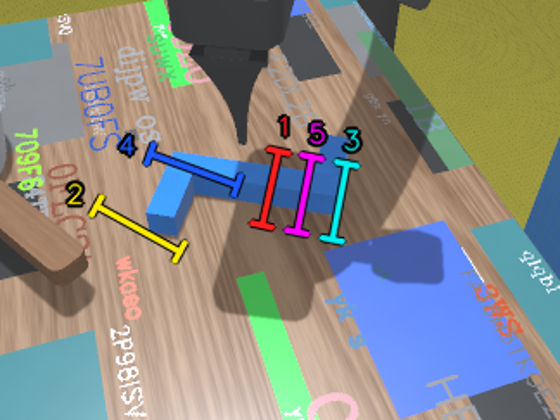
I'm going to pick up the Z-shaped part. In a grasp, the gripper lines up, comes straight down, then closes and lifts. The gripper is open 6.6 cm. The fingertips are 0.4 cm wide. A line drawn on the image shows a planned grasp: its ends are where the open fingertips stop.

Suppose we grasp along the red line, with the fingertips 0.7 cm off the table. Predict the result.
It's held firmly, and lifts cleanly.
